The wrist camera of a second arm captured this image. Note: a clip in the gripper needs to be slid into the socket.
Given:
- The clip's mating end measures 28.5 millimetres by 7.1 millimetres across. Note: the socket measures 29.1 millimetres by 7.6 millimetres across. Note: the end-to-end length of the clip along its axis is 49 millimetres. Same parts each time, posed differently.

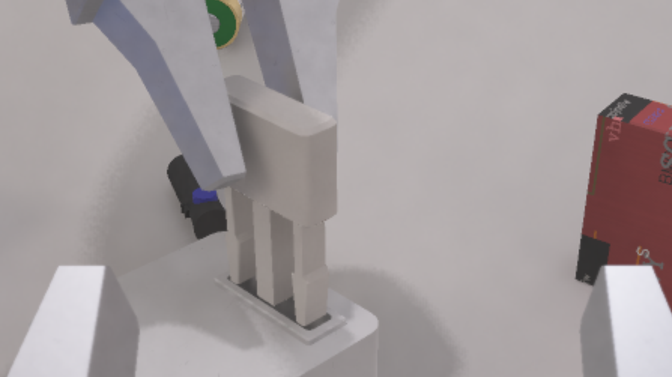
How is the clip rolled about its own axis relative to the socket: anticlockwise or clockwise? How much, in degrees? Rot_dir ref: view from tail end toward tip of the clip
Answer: 0 degrees
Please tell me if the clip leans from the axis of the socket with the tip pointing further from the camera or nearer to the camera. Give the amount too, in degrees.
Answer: 0 degrees
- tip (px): [277, 296]
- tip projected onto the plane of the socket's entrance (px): [277, 297]
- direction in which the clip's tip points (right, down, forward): [-0.02, 0.86, 0.51]

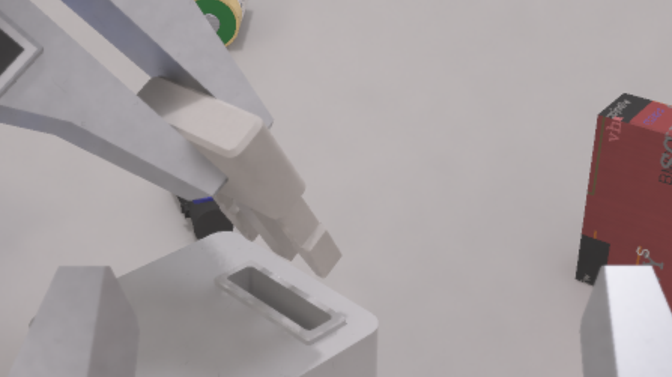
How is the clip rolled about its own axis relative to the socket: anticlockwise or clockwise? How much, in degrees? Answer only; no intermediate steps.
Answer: anticlockwise, 3 degrees
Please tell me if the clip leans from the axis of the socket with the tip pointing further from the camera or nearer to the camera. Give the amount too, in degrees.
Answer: further, 22 degrees
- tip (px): [292, 245]
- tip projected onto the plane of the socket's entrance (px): [293, 289]
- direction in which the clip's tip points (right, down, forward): [0.32, 0.55, 0.77]
